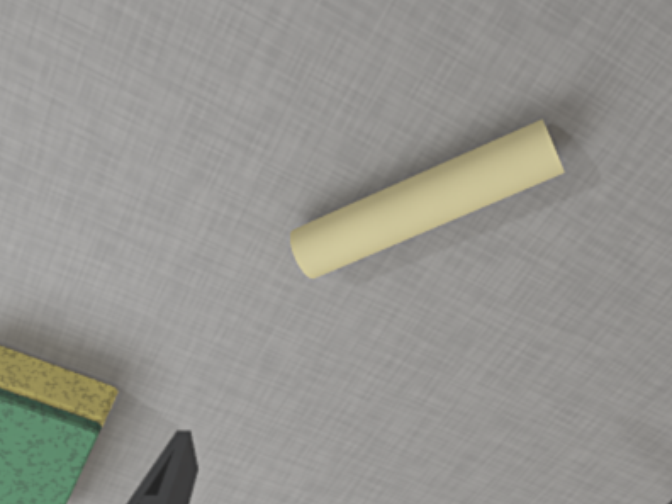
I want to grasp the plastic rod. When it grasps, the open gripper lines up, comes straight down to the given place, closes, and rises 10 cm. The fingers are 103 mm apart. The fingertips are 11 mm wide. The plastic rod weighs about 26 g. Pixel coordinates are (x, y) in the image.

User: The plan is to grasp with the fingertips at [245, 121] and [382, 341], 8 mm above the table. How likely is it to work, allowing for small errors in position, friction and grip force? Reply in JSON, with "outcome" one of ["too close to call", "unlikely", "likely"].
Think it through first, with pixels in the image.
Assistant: Way in: clear.
The fingers overlap it by 12 mm from their tips.
Width at the pads: 19 mm
Once gripped, the pads press on it head-on.
Weight: about 26 g
Center of mass: [423, 202], 41 mm horizontally from the middle of where it's gripped
The pads can hold that.
Answer: {"outcome": "likely"}
